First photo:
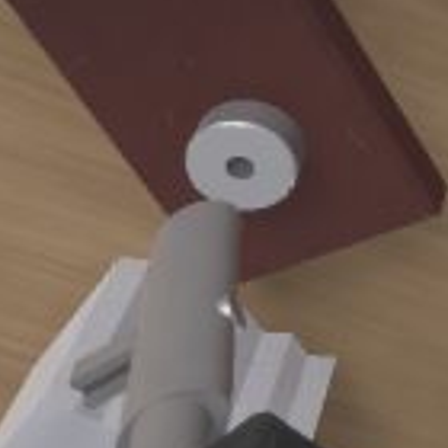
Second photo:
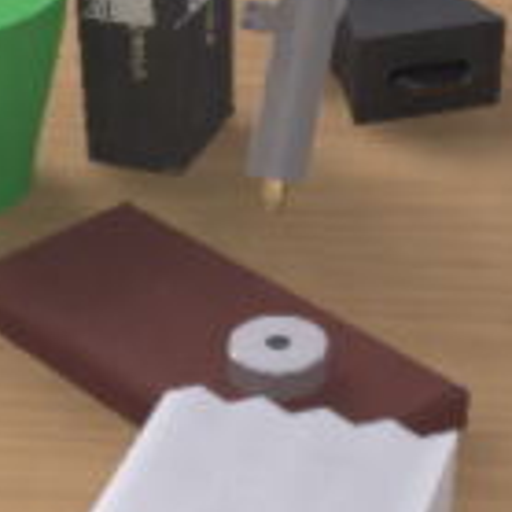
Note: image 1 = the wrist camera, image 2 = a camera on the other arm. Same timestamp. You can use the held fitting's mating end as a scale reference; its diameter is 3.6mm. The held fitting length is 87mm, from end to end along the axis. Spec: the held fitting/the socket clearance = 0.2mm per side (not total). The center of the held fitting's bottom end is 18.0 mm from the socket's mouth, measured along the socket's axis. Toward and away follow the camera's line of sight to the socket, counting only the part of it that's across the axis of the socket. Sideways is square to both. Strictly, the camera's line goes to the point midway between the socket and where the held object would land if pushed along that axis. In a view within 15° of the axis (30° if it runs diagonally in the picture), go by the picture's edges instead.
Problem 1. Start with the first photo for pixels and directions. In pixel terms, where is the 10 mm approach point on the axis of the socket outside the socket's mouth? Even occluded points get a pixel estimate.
(217, 217)
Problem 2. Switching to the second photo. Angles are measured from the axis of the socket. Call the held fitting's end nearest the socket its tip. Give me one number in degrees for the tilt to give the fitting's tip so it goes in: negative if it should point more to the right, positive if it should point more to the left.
-10.5°
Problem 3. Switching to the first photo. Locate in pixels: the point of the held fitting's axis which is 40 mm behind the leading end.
(177, 400)
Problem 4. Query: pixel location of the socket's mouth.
(240, 168)
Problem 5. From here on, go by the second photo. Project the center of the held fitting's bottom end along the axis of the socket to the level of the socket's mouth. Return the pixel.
(270, 314)
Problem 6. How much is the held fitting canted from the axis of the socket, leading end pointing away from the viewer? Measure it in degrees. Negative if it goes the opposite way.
-19.4
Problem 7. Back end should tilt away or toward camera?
toward
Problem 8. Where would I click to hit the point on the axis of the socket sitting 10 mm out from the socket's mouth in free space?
(278, 285)
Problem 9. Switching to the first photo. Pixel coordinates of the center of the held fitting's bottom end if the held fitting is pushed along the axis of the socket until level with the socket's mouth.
(244, 123)
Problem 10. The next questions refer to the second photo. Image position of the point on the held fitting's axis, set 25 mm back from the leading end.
(303, 35)
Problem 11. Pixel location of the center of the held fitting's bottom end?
(270, 211)
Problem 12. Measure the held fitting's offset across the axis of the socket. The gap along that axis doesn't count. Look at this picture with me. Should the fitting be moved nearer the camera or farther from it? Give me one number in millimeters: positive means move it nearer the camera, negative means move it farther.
+7.5 mm
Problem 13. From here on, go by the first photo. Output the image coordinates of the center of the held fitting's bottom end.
(200, 213)
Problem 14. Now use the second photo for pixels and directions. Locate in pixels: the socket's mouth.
(278, 342)
